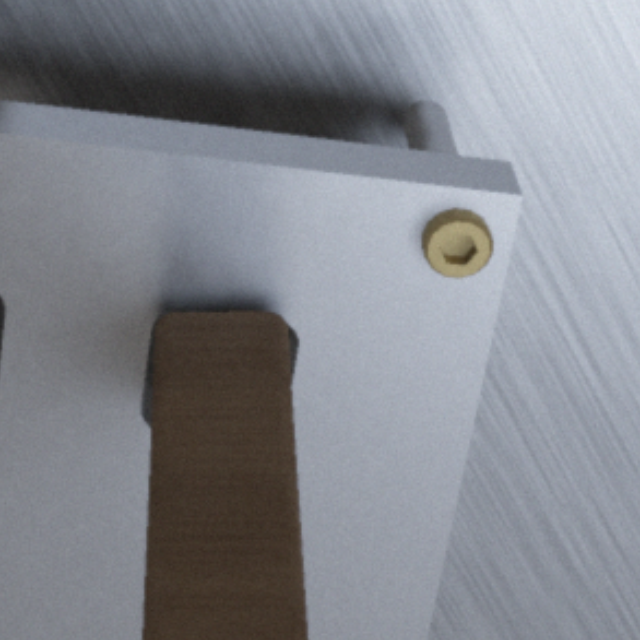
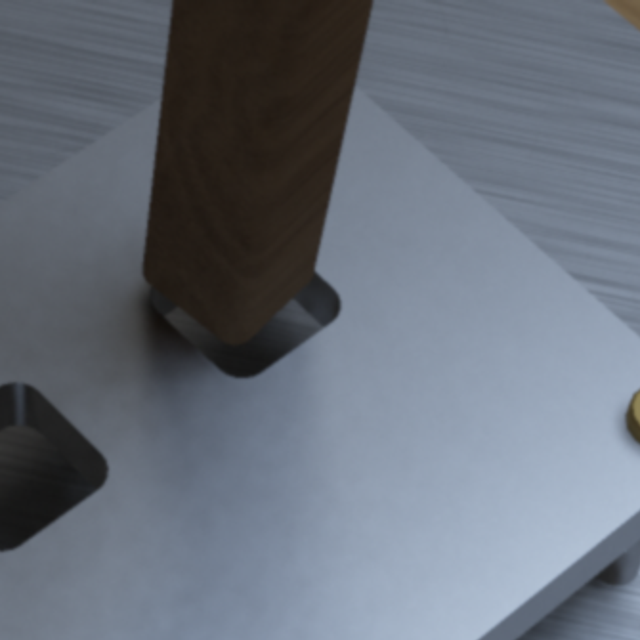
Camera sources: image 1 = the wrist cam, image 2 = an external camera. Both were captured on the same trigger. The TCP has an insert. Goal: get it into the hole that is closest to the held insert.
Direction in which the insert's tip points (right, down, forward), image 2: [-0.12, 0.45, 0.89]
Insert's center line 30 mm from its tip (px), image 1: (224, 585)
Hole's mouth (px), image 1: (219, 376)
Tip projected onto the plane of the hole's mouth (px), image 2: (227, 282)
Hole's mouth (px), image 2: (245, 298)
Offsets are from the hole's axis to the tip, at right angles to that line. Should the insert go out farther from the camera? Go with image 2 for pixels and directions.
No
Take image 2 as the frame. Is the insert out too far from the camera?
Yes
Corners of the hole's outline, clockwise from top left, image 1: (154, 304), (303, 321), (281, 447), (137, 430)
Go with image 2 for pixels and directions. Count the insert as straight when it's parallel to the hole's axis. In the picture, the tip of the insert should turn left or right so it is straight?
right
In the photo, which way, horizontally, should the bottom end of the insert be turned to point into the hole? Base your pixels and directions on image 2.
Right
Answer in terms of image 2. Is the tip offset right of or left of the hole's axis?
Left
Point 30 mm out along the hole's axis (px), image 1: (221, 571)
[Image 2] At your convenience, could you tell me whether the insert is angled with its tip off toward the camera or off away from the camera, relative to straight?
Away
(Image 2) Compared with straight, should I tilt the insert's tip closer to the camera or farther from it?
Closer to the camera.
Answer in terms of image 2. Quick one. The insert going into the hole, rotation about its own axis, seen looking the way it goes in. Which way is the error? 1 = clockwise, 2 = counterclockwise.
2
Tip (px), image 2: (228, 270)
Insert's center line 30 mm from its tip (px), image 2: (260, 79)
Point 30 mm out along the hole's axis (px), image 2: (258, 95)
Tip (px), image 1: (222, 366)
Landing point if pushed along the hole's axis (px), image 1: (222, 355)
